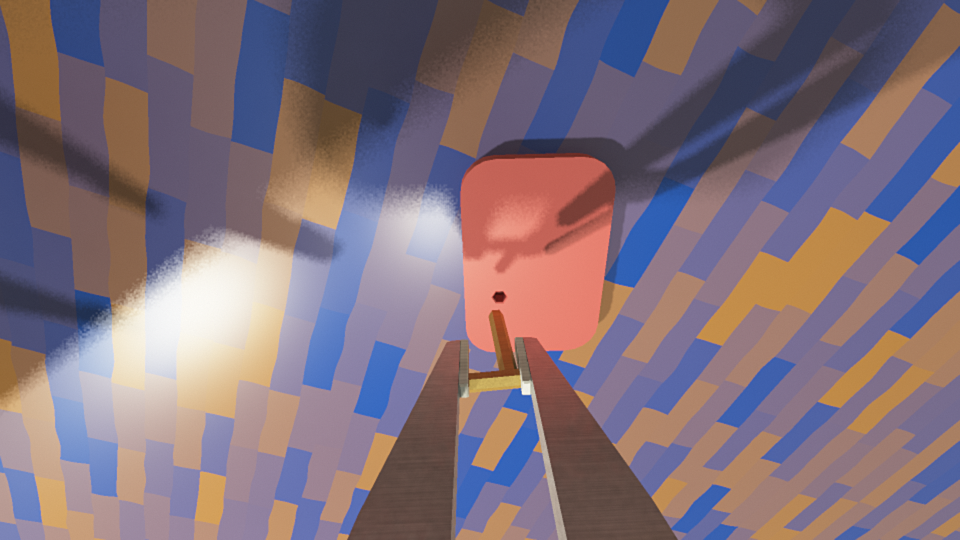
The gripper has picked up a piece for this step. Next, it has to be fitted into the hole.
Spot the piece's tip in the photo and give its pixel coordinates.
[495, 314]

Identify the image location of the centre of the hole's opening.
[499, 297]

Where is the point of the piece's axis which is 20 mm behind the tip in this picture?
[504, 352]

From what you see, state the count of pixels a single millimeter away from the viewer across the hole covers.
2.2

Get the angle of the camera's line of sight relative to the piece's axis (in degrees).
33°

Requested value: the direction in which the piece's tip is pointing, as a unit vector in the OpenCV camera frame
[-0.09, -0.44, 0.89]

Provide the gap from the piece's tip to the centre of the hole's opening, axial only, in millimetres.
22.7 mm

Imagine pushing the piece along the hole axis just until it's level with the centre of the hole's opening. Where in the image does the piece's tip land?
[492, 283]

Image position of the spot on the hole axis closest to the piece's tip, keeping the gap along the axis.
[504, 330]

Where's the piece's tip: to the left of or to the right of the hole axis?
Left

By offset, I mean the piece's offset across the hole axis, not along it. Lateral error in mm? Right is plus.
-2.3 mm

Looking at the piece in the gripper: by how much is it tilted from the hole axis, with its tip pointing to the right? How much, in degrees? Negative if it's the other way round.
-4

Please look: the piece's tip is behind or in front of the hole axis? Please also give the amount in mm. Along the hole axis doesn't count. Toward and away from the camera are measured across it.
In front, 6.5 mm

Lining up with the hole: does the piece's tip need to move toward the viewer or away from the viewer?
Away
